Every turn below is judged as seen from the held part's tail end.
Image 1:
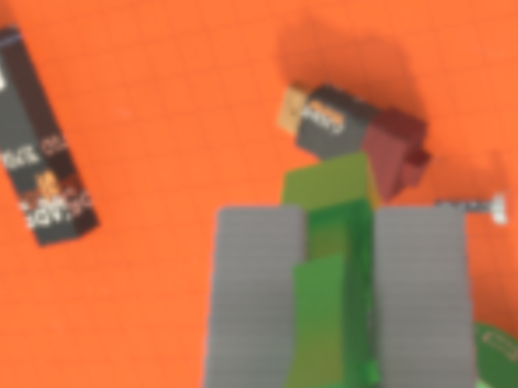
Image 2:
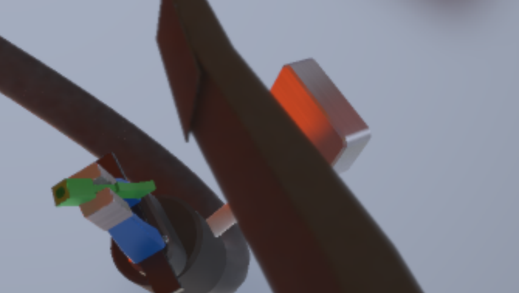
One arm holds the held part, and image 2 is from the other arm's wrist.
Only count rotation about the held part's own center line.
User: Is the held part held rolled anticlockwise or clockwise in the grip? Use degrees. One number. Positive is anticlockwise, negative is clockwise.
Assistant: +15.1
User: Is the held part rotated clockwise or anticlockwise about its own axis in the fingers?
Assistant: Anticlockwise
